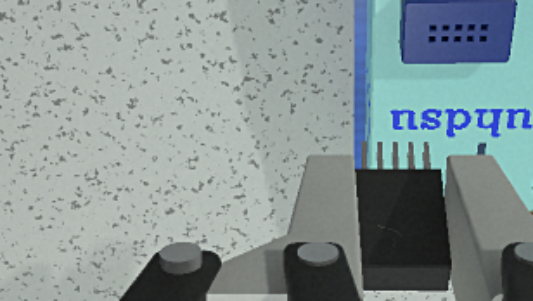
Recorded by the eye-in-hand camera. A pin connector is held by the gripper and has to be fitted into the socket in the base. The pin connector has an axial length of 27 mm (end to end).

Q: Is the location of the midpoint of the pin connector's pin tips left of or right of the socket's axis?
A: Left

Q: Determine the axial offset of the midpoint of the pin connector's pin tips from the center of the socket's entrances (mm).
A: 36.5

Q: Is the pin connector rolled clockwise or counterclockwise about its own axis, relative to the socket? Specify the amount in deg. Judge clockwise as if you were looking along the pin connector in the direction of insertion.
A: 1° clockwise

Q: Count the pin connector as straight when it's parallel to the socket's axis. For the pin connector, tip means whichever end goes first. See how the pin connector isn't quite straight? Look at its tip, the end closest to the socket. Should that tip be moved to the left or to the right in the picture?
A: Left

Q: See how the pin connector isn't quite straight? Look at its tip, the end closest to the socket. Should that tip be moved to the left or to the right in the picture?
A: Left

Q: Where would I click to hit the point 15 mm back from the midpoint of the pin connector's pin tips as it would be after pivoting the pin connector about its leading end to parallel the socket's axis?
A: (400, 208)

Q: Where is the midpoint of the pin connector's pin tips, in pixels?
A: (394, 148)

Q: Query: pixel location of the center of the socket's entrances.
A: (458, 33)

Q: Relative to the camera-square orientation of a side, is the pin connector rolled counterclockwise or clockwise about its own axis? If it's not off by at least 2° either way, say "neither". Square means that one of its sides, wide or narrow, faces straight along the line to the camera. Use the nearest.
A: Clockwise

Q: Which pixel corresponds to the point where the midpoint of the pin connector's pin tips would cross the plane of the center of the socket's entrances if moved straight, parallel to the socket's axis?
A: (384, 37)

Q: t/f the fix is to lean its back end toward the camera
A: true

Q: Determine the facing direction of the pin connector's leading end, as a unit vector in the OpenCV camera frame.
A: [0.01, -0.73, 0.69]

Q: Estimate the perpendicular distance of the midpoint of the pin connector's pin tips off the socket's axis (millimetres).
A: 14.6
